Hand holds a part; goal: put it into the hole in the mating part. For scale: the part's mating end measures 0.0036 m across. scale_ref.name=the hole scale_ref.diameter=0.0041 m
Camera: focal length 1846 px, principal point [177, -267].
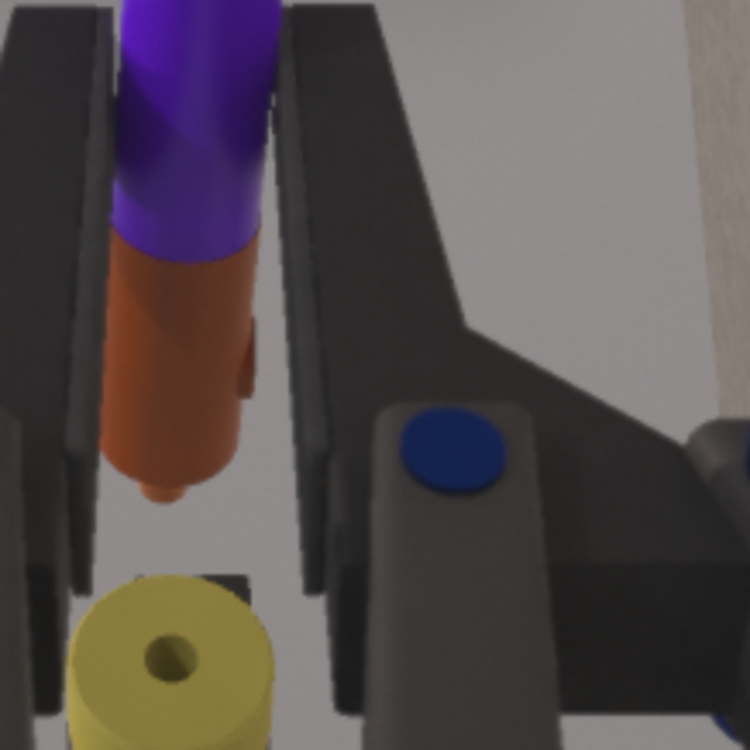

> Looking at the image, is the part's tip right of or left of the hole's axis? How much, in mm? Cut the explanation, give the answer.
0.9 mm left

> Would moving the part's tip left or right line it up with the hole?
Right

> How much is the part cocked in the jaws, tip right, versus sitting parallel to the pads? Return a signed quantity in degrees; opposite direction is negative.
-4

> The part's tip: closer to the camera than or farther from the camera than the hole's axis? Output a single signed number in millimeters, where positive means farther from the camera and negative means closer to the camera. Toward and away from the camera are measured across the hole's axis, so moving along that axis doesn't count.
-0.6

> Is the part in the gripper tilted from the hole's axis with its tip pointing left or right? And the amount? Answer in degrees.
2 deg left

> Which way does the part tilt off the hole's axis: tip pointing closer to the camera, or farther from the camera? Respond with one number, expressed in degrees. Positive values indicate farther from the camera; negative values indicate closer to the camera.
0

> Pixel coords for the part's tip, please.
[163, 484]

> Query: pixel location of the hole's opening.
[171, 658]

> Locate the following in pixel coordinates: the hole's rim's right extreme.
[198, 659]

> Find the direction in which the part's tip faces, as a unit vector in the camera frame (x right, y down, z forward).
[-0.06, 0.90, 0.43]

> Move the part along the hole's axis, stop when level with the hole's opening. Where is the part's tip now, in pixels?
[158, 664]

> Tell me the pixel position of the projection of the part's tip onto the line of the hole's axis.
[176, 478]
